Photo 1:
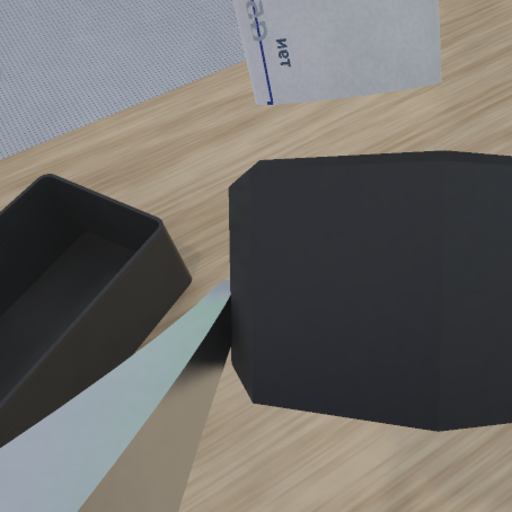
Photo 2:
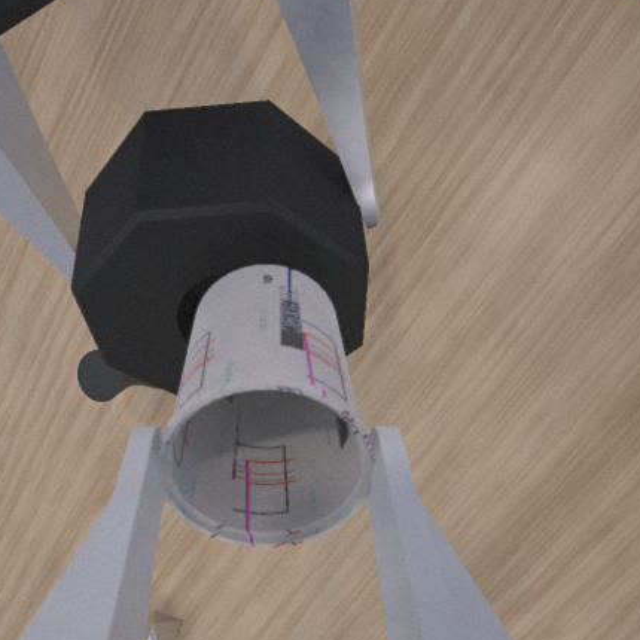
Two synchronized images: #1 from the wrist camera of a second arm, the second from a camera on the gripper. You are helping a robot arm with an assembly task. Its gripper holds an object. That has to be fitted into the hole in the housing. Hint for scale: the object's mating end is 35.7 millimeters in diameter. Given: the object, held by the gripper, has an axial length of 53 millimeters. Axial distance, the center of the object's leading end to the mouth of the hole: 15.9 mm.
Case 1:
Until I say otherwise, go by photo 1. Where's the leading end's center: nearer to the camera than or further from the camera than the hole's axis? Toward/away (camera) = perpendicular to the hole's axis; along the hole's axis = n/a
Nearer
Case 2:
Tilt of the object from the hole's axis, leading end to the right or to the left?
Right
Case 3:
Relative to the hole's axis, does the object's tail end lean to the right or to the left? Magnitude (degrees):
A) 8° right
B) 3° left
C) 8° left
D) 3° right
C
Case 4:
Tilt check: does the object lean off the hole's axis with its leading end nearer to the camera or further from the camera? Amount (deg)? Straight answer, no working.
Further, 17°
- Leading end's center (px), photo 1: (349, 92)
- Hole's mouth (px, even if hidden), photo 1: (401, 182)
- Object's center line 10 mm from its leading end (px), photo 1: (341, 34)
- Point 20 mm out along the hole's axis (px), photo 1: (403, 85)
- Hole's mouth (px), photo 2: (247, 320)
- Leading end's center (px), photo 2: (265, 331)
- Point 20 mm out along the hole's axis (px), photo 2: (248, 378)
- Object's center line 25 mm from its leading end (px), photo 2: (265, 390)
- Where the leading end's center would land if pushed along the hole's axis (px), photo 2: (263, 284)
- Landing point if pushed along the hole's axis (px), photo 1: (348, 176)
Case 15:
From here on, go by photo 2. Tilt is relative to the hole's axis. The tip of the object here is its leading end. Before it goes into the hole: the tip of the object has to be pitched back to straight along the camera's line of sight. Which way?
Toward the lens
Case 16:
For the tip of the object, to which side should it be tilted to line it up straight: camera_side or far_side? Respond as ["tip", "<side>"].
["tip", "camera_side"]
